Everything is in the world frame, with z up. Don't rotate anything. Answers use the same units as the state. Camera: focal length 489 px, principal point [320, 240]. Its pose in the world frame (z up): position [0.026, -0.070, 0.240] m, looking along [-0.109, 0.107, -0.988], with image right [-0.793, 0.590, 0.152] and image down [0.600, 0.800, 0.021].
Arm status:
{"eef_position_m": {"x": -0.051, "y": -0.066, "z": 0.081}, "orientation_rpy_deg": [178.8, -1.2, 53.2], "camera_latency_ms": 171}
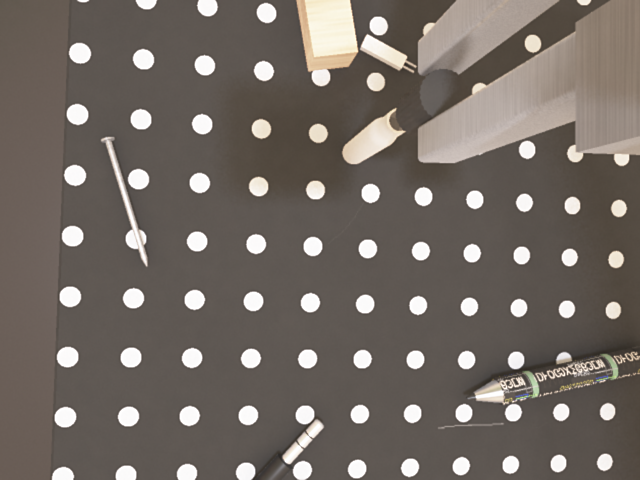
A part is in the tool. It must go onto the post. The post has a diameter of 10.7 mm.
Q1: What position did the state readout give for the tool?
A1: {"x": -0.051, "y": -0.066, "z": 0.081}
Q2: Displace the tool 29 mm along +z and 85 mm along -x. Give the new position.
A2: {"x": -0.136, "y": -0.066, "z": 0.110}
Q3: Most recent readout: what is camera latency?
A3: 171 ms
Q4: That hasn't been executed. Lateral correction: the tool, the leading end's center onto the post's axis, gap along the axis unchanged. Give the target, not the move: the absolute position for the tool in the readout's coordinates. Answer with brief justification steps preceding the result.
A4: Now at {"x": -0.051, "y": -0.066, "z": 0.081}
Move by {"x": -0.004, "y": -0.002, "z": 0.000}
x: -0.051 - 0.004 = -0.055
y: -0.066 - 0.002 = -0.068
z: 0.081 + 0.000 = 0.081
So: {"x": -0.055, "y": -0.068, "z": 0.081}
